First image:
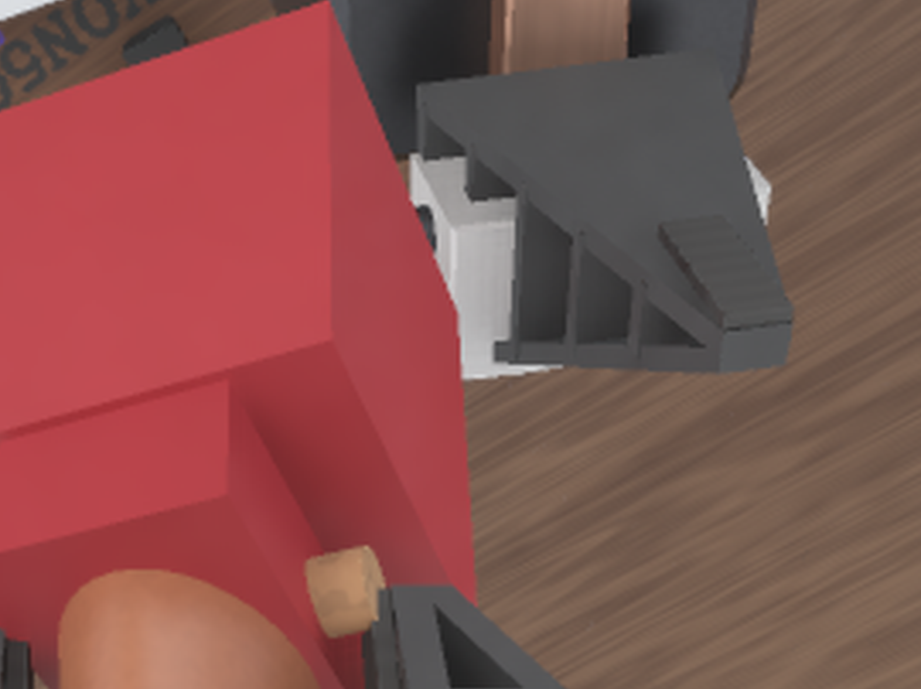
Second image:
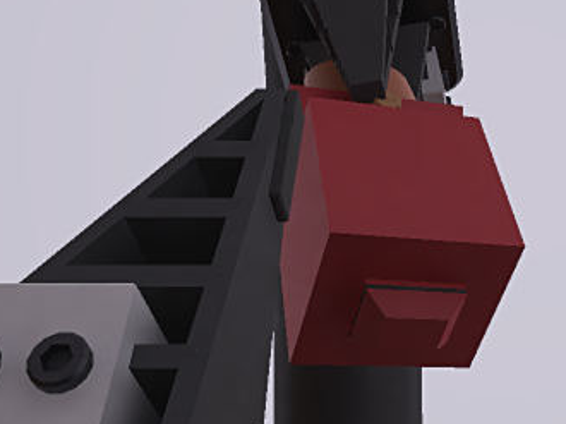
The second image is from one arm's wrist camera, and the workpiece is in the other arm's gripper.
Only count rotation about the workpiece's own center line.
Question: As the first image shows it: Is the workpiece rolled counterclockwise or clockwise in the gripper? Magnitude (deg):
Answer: 24° counterclockwise
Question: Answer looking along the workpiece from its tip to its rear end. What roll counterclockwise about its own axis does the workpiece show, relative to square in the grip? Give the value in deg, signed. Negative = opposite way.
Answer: -24
